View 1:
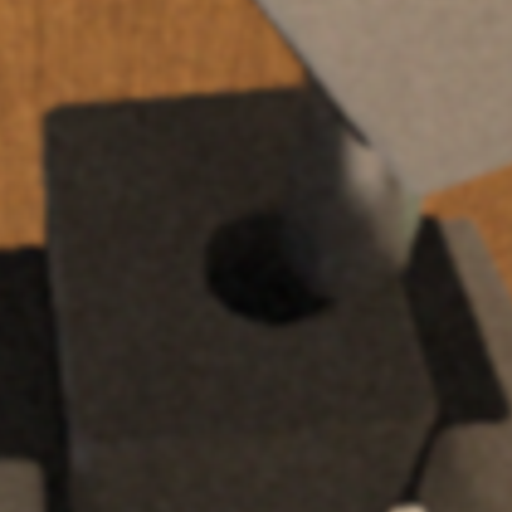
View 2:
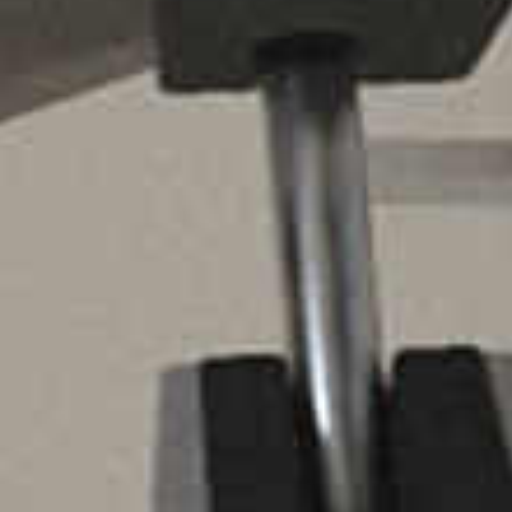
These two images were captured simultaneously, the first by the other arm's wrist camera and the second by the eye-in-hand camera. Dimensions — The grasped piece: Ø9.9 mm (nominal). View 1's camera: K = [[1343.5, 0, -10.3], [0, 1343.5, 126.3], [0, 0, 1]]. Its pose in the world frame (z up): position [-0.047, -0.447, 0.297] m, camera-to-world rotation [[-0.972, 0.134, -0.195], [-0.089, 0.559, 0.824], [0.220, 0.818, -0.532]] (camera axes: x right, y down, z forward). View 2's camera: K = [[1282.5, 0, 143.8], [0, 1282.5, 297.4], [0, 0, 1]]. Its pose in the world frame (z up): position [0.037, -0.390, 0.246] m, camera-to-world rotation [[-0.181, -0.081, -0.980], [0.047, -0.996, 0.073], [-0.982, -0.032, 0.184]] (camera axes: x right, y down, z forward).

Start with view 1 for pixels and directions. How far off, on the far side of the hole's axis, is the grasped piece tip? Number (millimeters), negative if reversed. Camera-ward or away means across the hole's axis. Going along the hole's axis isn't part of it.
3.0

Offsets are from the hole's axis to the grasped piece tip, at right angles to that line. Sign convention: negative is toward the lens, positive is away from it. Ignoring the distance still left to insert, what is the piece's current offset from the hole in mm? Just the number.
3.0

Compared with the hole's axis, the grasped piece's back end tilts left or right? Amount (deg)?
2° left

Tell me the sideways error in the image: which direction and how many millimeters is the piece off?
Right, 5.1 mm

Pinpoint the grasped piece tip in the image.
(342, 246)

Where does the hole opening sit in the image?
(270, 262)

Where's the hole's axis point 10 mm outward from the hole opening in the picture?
(285, 187)

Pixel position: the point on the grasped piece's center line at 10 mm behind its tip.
(358, 169)

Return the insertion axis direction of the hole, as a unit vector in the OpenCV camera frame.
[0.05, 0.63, 0.78]

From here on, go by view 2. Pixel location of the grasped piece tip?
(308, 80)

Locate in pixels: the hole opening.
(306, 55)

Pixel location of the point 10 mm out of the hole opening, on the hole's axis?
(313, 152)

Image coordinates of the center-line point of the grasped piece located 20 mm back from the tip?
(324, 267)

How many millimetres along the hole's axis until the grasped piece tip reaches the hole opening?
0.3 mm

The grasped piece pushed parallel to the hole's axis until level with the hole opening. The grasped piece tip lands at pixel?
(307, 77)

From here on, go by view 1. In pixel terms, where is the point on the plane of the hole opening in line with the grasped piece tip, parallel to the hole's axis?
(342, 248)

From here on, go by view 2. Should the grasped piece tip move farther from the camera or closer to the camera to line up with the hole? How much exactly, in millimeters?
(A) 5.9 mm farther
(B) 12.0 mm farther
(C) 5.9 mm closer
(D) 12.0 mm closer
C

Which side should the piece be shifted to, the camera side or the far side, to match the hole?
The camera side, 5.9 mm.
